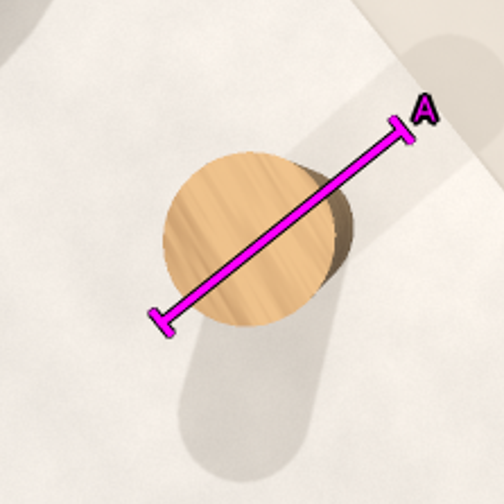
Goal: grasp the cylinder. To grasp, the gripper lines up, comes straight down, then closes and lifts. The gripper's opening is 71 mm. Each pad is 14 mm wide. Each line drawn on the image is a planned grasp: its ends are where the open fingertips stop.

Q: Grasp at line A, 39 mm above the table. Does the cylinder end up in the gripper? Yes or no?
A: Yes
